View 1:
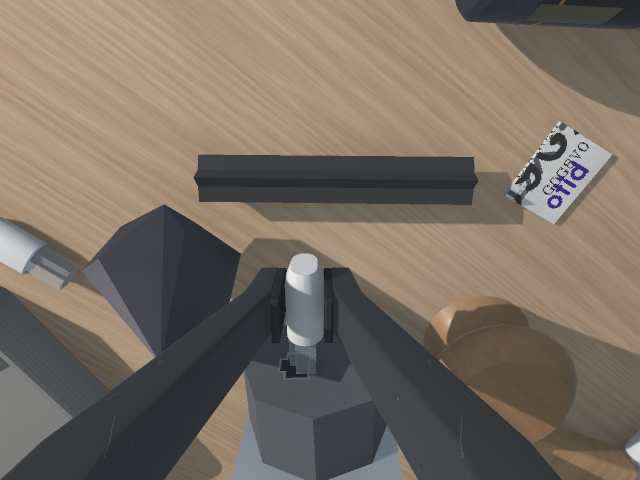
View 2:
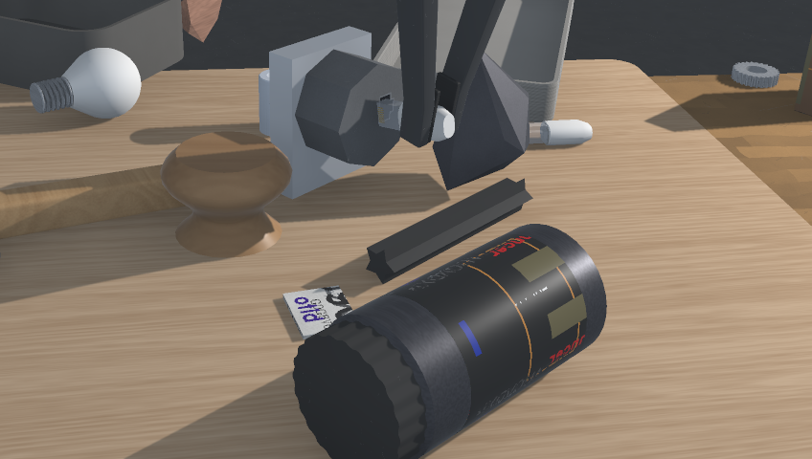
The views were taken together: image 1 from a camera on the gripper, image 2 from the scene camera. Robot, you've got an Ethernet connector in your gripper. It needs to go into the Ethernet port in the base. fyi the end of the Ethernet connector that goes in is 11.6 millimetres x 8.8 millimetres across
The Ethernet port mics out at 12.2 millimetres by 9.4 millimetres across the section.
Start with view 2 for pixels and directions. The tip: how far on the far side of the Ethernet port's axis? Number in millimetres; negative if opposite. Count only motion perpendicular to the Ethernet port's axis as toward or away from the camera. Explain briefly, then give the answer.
View 2: tip at [382, 112], Ethernet port at [384, 108]
View 1: tip at [306, 360], Ethernet port at [297, 365]
Let g be the gap along the axis, d the offset away from view 2's camera, and s the offset downward in view 2
s ≈ 2.3 mm
In view 2 it looks -0.4 mm out along the axis: 0.81 g + 0.59 d = -0.4
In view 1 it looks 3.1 mm across the axis (right is positive): -0.82 d + 0.58 s = 3.1
Solving: g = 1.1 mm, d = -2.2 mm
Final answer: -2.2

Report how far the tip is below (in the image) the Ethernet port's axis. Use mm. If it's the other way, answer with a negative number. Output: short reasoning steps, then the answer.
Tip at [382, 112], Ethernet port at [384, 108]
Gap along the axis ≈ 1.1 mm
Pushed straight in, it lands at [380, 111]
Its miss has a component of 4.9 px down in the image
Scale that way ≈ 2.13 px/mm
Offset = 4.9 / 2.13 = 2.3 mm
Final answer: 2.3

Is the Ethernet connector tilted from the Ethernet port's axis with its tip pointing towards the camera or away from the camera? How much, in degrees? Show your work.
Tip at [382, 112]
30 mm back along its center line: [430, 122]
If it were straight, that would be at [432, 130]
The difference has a component of 3.7 px towards the camera
At about 1.21 px/mm, that's 3.7 / 1.21 = 3.1 mm
Its tail end leans asin(3.1 / 30) = 6° that way, so its tip points away from the camera
Final answer: Away, 6°

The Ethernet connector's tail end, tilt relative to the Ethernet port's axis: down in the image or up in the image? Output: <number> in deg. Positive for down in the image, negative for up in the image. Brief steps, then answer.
Tip at [382, 112]
30 mm back along its center line: [430, 122]
If it were straight, that would be at [432, 130]
The difference has a component of 7.3 px up in the image
At about 2.21 px/mm, that's 7.3 / 2.21 = 3.3 mm
Its tail end leans asin(3.3 / 30) = 6° that way, so its tip points down in the image
Final answer: -6
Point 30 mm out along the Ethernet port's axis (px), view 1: [292, 289]
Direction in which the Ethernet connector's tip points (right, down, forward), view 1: [0.00, 0.84, 0.53]
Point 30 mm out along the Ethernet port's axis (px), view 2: [434, 126]
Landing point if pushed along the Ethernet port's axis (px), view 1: [306, 363]

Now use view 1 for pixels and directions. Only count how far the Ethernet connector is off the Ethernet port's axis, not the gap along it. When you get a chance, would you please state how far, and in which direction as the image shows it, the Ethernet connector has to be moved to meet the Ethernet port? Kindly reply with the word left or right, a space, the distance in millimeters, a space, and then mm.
left 3.1 mm
